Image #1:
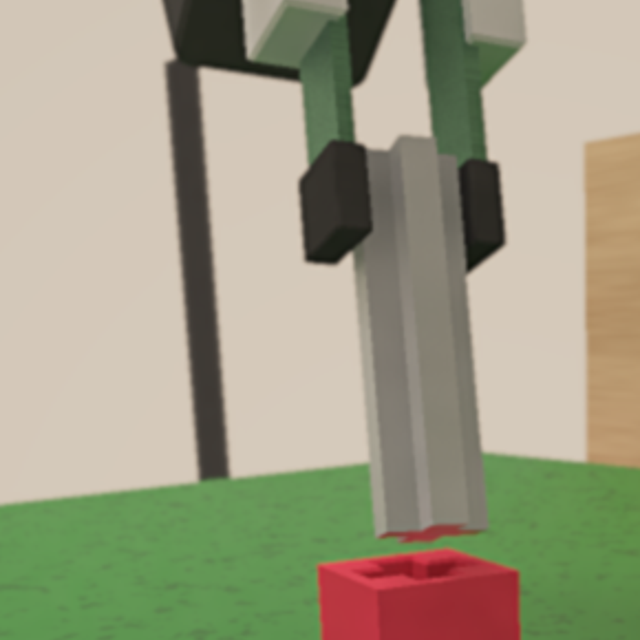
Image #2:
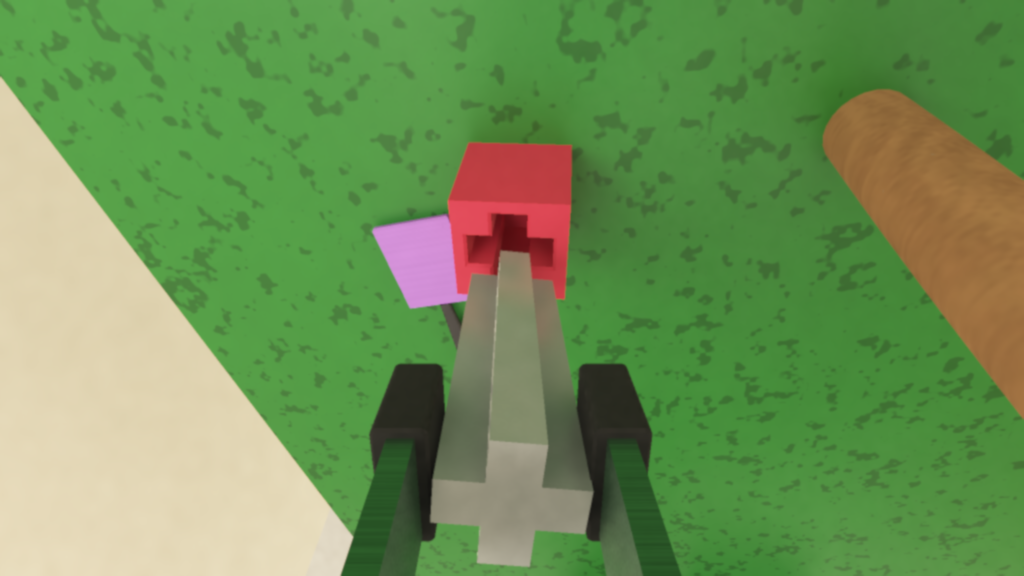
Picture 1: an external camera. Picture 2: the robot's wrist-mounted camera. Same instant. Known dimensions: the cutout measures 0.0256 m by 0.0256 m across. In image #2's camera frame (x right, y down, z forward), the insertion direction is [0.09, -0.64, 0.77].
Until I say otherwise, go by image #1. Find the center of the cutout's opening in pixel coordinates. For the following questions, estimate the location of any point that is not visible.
[415, 567]
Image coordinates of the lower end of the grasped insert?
[432, 533]
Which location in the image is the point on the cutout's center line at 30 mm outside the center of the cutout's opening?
[410, 432]
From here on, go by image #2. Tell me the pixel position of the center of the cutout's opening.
[509, 252]
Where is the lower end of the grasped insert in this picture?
[510, 290]
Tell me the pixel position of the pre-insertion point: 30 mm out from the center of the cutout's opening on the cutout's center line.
[498, 322]
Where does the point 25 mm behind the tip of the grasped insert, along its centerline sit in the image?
[510, 328]
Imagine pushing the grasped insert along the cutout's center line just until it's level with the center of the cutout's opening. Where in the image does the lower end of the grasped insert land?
[513, 272]
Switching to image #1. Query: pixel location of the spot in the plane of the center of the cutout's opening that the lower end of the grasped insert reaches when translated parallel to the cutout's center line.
[433, 571]
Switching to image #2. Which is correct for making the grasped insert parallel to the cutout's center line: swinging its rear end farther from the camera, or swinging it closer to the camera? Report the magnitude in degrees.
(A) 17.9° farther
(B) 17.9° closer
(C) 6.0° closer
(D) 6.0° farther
A
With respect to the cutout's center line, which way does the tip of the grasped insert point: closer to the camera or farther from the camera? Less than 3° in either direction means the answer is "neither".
farther
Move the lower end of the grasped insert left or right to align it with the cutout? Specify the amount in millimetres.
2.0 mm left
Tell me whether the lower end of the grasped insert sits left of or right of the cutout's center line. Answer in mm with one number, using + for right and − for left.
2.0
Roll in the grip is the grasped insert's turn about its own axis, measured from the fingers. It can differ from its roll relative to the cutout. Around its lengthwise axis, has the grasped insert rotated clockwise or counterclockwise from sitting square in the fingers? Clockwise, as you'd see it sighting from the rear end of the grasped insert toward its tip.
clockwise
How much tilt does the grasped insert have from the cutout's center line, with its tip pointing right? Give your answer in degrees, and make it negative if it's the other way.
-3.0
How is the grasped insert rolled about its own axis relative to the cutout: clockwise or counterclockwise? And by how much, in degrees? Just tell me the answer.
5.7° clockwise
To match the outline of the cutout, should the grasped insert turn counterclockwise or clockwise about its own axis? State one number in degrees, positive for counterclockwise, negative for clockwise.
5.7
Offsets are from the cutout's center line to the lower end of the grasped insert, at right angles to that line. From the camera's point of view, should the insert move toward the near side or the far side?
Toward the near side.
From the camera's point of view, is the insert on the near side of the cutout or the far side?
The far side.
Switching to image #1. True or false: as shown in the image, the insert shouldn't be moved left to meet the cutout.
False
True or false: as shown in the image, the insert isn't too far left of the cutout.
True
